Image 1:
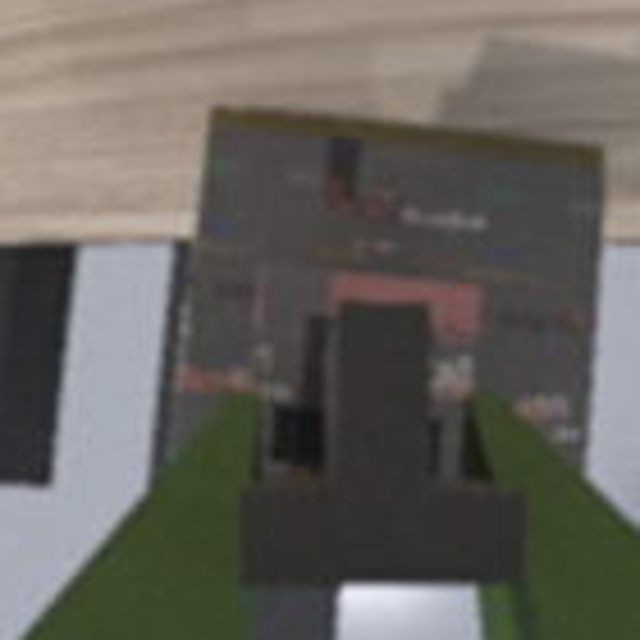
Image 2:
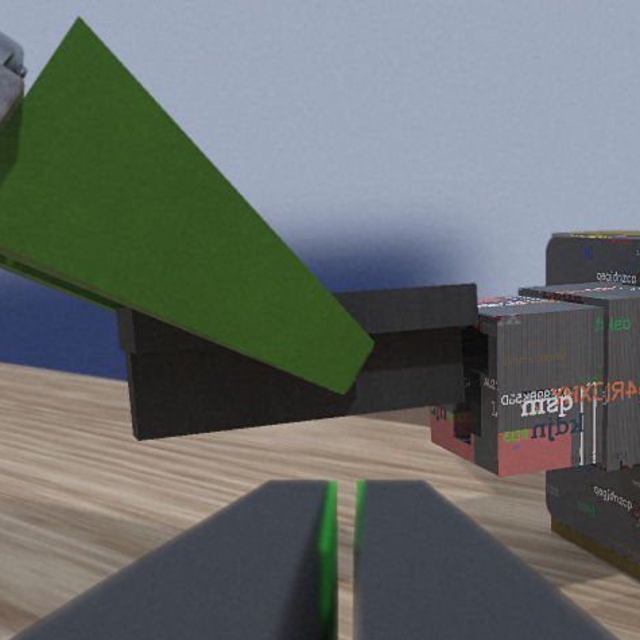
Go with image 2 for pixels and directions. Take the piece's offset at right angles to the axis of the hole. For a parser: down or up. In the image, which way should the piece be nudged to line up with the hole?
down
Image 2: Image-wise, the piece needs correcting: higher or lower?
Lower
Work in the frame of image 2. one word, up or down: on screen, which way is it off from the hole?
up
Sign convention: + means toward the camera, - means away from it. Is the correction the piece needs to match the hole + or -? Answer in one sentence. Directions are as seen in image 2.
The correction is -.
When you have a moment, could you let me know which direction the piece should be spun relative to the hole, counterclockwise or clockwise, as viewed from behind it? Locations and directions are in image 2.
Clockwise
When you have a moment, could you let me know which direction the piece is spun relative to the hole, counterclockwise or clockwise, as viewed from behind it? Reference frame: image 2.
Counterclockwise
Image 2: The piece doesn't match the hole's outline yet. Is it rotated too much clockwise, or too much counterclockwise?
It's rotated too much counterclockwise.
